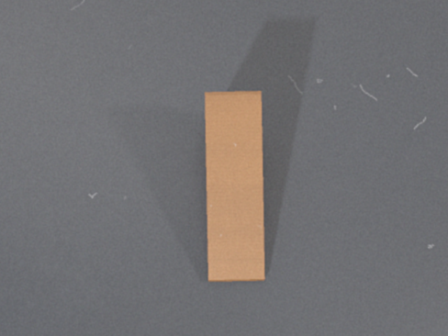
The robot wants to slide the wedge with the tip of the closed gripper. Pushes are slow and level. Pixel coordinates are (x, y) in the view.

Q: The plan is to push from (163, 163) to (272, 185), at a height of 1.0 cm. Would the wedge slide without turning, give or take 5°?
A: No
